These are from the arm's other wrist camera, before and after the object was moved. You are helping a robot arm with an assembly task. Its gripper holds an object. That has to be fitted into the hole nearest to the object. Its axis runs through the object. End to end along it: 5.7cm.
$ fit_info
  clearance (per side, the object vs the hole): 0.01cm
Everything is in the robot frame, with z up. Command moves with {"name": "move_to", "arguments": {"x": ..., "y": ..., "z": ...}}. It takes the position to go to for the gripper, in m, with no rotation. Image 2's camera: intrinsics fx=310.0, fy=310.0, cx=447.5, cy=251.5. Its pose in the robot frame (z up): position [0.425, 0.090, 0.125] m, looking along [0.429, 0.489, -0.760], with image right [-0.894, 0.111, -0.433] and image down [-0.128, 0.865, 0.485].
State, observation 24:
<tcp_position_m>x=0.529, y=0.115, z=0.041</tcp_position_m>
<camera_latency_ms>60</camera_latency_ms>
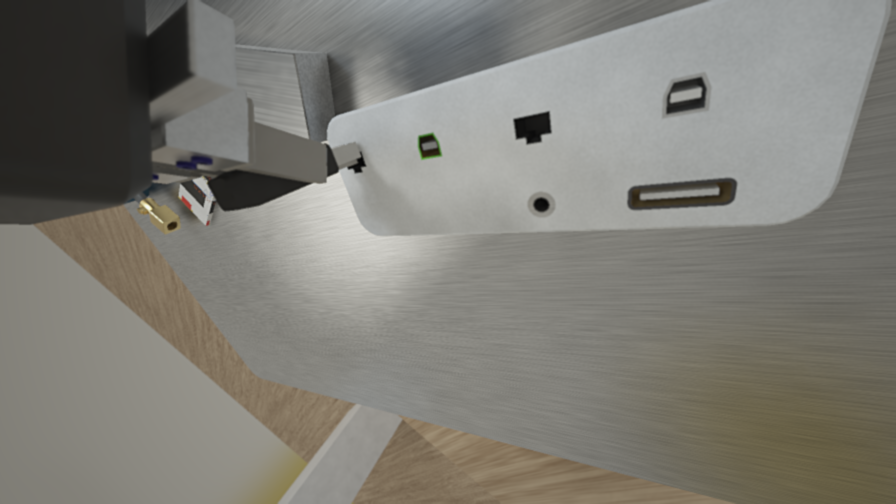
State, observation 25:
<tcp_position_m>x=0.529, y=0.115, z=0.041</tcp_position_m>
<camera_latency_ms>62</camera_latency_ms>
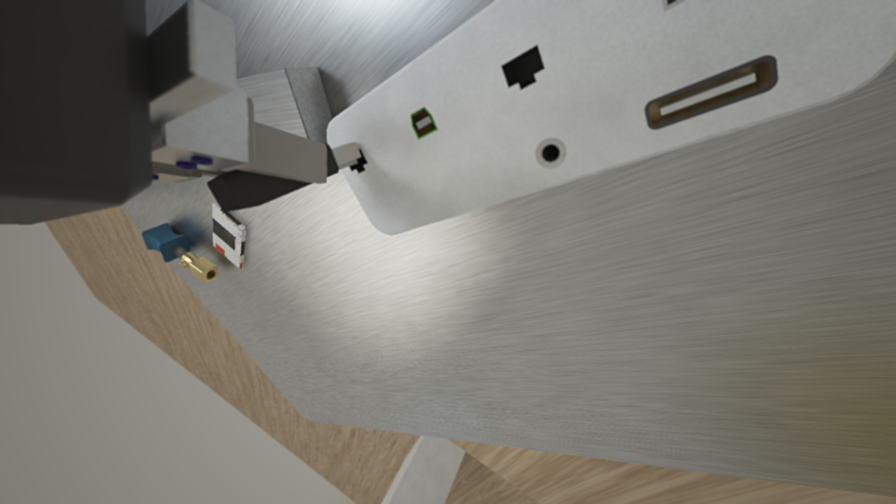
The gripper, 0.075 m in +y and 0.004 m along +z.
{"name": "move_to", "arguments": {"x": 0.529, "y": 0.190, "z": 0.045}}
